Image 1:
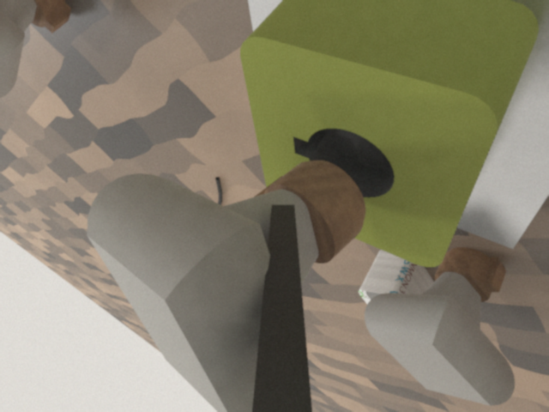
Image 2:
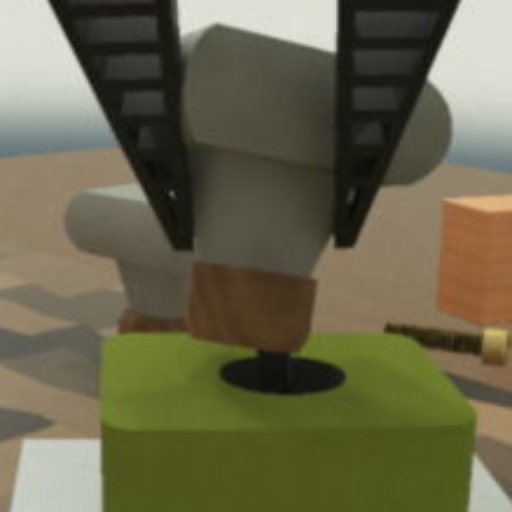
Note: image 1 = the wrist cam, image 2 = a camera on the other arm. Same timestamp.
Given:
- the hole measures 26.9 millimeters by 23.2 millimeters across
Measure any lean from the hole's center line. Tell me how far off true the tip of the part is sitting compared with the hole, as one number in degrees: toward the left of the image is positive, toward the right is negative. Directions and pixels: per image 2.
6°
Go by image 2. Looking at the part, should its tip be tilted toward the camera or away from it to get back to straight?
away
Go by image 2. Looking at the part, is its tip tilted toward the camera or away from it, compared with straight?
toward
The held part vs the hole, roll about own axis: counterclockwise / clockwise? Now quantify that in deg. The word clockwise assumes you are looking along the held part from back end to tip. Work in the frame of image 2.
17° counterclockwise
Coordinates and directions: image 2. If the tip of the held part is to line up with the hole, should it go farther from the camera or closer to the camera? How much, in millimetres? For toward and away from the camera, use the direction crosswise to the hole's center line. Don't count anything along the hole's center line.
0.7 mm closer
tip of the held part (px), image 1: (333,194)
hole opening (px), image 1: (348,164)
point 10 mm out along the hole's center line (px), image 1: (330,194)
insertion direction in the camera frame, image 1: [0.51, -0.74, 0.45]
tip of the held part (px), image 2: (244,344)
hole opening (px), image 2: (282,374)
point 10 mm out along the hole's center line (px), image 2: (284,320)
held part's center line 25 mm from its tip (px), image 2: (265,207)
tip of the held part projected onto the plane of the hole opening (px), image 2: (243,371)
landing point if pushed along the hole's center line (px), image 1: (342,180)
